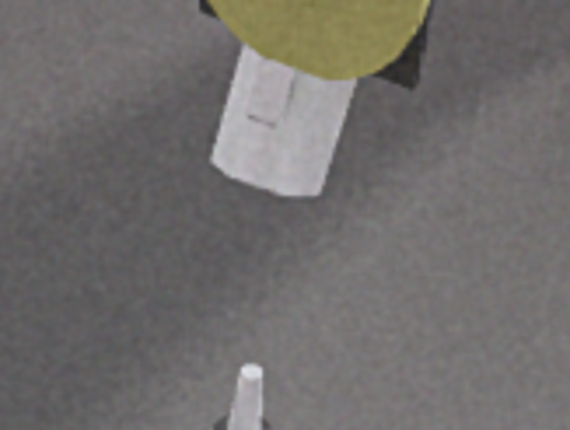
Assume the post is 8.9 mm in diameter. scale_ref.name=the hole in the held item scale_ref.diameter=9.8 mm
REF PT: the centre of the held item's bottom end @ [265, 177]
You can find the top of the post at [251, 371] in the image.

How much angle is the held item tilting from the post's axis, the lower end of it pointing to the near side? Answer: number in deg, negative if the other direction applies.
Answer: 21
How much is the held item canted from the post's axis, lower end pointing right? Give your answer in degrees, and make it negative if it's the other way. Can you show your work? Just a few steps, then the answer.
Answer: Lower end at [265, 177]
10 mm back along its center line: [292, 86]
If it were straight, that would be at [275, 95]
The difference has a component of 16.5 px right
At about 9.65 px/mm, that's 16.5 / 9.65 = 1.7 mm
Its rear end leans asin(1.7 / 10) = 10° that way, so its lower end points left
Final answer: -10
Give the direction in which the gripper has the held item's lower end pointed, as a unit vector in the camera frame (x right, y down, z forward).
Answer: [-0.28, 0.87, 0.41]
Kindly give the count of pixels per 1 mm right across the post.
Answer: 8.2
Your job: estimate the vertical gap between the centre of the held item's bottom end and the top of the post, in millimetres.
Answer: 28.3 mm
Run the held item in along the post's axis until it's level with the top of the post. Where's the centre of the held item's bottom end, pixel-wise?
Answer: [241, 374]
